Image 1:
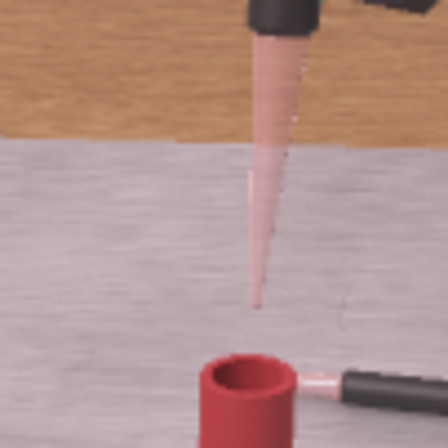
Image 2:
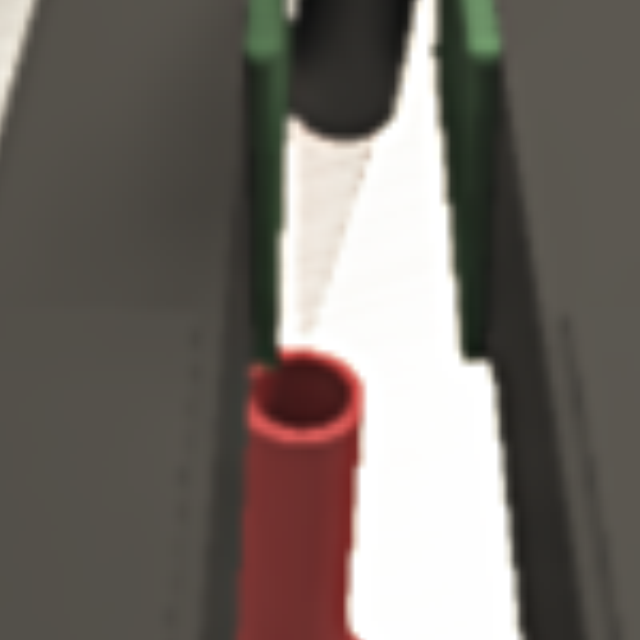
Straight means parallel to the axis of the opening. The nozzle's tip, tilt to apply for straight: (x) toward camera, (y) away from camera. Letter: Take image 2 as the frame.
x
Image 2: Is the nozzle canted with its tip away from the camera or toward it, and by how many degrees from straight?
Tip away from the camera, 13°
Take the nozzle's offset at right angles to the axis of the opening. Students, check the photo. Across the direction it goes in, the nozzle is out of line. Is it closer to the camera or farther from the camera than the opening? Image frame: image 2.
Closer
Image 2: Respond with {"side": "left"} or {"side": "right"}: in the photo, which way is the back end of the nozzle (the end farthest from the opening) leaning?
{"side": "right"}
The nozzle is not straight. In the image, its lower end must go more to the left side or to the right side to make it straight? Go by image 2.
right
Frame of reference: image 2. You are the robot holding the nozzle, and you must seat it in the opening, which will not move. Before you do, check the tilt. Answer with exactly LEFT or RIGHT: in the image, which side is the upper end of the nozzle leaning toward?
RIGHT
